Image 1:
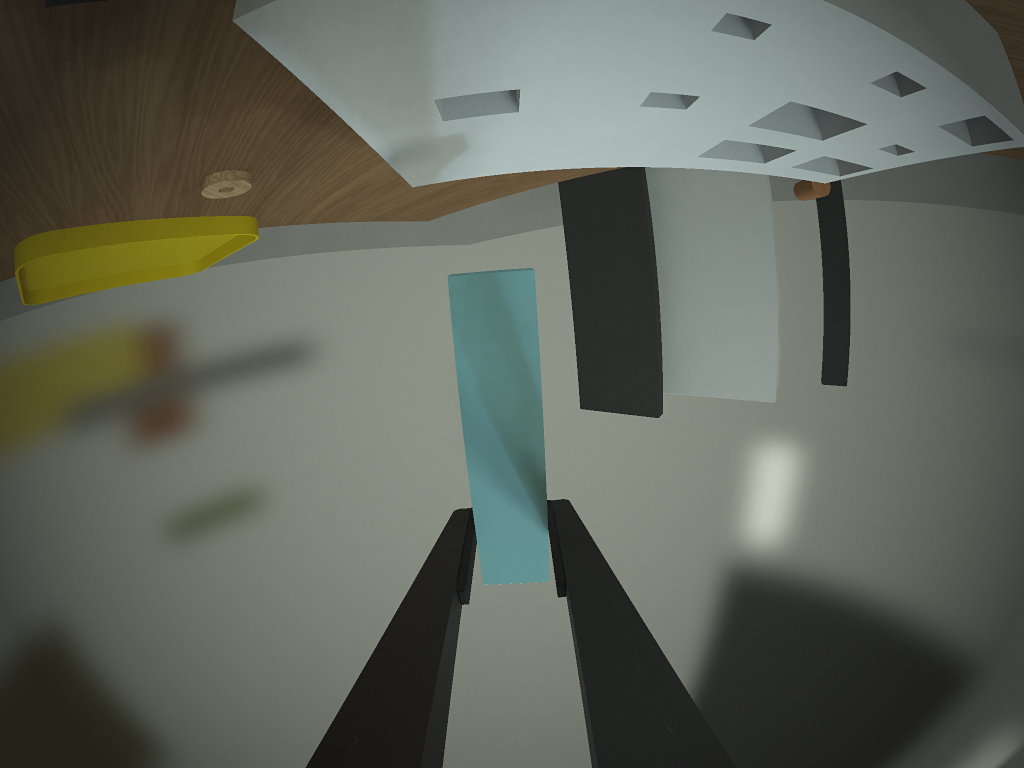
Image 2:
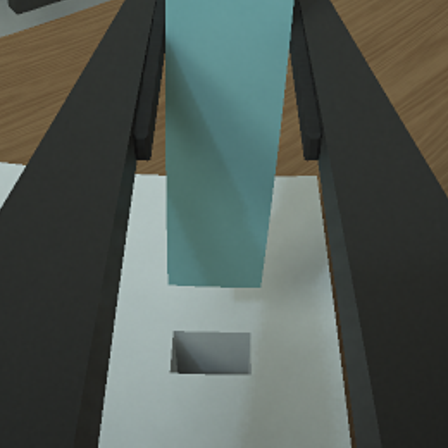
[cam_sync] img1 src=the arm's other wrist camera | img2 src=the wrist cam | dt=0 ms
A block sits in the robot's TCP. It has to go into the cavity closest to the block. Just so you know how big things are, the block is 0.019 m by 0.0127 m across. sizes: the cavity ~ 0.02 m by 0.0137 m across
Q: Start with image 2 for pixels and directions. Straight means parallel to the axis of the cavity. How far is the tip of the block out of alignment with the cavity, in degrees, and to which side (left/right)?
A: 2.4 degrees, left
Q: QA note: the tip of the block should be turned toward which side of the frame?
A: Right
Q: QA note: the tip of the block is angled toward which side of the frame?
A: Left
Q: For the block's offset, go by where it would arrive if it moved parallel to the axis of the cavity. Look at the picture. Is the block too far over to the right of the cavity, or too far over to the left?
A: right
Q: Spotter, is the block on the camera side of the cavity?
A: Yes
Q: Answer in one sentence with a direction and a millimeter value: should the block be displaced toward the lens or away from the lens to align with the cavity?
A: It should be displaced 2 mm away from the lens.
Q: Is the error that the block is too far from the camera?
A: No
